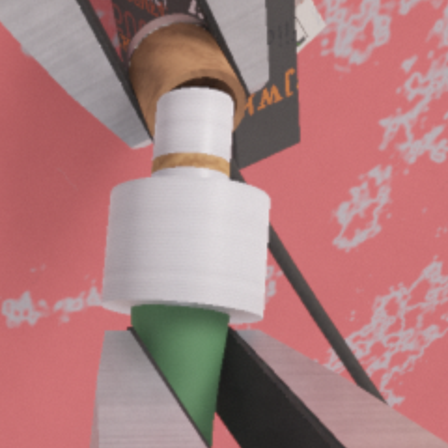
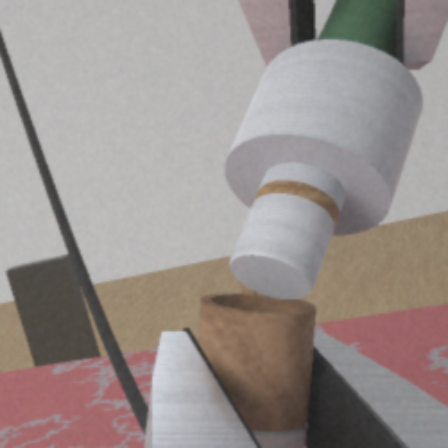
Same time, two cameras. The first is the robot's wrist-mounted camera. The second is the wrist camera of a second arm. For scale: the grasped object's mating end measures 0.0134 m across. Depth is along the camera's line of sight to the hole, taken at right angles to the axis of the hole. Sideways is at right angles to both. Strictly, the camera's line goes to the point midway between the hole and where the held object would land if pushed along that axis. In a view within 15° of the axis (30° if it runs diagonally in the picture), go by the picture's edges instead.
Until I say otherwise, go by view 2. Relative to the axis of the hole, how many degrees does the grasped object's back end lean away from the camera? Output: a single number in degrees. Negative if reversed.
37

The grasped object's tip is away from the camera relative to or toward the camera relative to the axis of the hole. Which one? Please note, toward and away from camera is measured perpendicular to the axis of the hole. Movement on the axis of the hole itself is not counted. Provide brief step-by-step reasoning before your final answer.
View 2: leading end at (269, 277), hole at (257, 302)
View 1: leading end at (195, 101), hole at (196, 112)
Let g be the gap along the axis, d the offset away from view 2's camera, and s the offset to the right in view 2
s ≈ 1.6 mm
In view 2 it looks 4.1 mm out along the axis: 0.98 g + 0.18 d = 4.1
In view 1 it looks -1.9 mm out along the axis: 0.58 g + 0.76 d - 0.29 s = -1.9
Solving: g = 5.3 mm, d = -5.9 mm
Answer: Toward

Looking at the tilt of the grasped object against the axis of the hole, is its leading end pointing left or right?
Left

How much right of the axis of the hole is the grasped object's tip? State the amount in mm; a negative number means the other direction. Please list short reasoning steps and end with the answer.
Leading end at (269, 277), hole at (257, 302)
Gap along the axis ≈ 5.2 mm
Pushed straight in, it lands at (267, 309)
Its miss has a component of 10.3 px right
Scale that way ≈ 6.39 px/mm
Offset = 10.3 / 6.39 = 1.6 mm
Answer: 1.6
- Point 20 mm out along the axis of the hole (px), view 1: (225, 172)
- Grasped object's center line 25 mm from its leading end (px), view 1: (185, 234)
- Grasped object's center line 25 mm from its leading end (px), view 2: (315, 157)
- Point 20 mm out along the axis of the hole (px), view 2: (265, 183)
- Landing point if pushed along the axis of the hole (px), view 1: (188, 87)
